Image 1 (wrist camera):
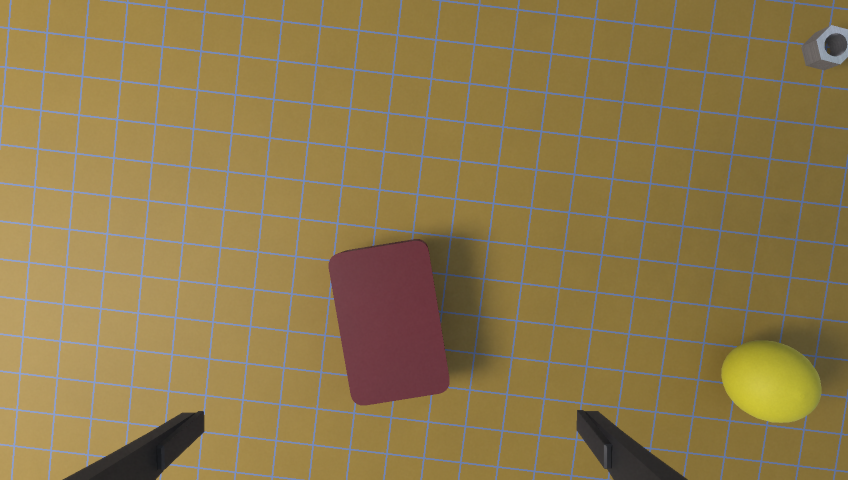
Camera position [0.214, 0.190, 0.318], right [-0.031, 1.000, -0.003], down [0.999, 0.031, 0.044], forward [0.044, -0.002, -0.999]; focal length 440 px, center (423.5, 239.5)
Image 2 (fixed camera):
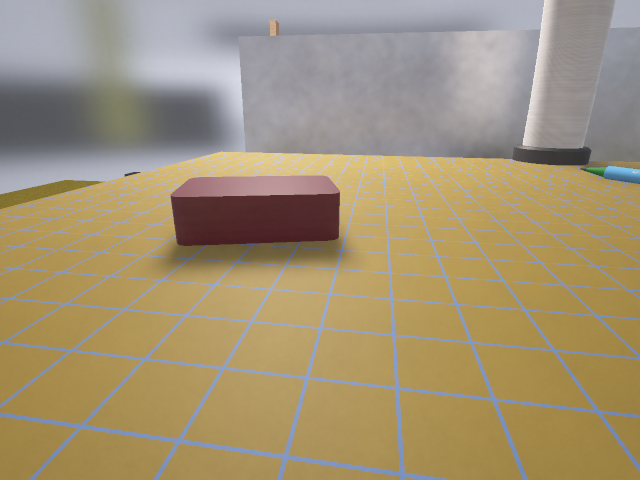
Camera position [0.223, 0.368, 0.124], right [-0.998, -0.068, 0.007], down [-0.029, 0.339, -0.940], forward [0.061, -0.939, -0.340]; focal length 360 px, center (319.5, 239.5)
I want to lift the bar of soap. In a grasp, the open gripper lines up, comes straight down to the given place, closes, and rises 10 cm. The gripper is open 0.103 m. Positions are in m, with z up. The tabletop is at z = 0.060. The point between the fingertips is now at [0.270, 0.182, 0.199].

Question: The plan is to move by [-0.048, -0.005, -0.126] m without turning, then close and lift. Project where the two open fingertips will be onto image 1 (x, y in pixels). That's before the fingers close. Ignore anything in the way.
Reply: [309, 233] and [493, 232]

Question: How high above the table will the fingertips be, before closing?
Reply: 0.012 m

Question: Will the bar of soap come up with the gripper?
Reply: No
